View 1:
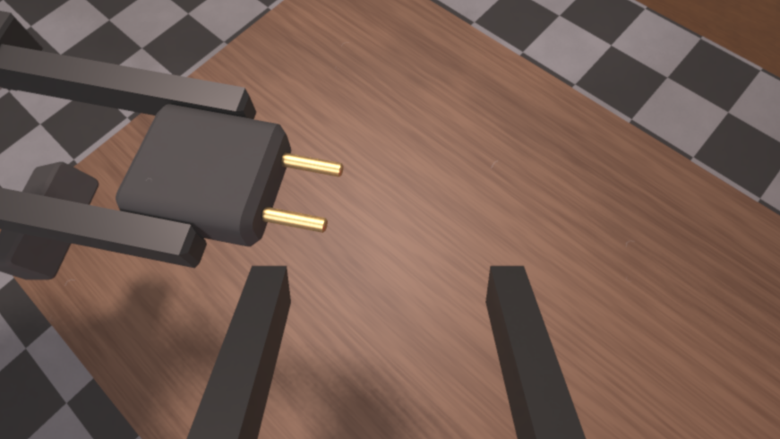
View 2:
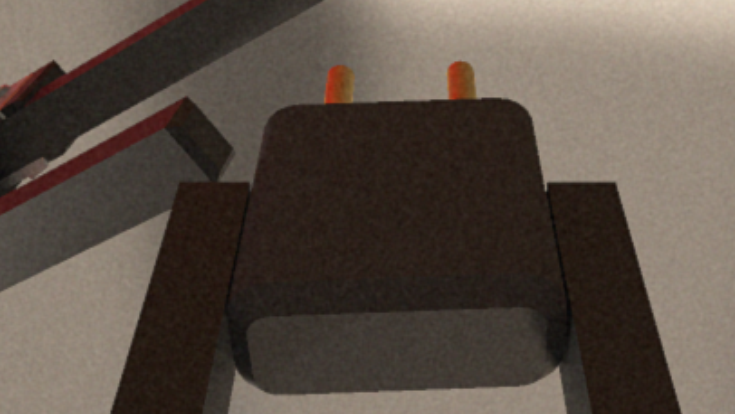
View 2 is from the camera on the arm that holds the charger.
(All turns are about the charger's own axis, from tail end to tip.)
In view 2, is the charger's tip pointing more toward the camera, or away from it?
away

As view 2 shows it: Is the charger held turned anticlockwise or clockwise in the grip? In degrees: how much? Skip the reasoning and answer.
anticlockwise, 2.7 deg
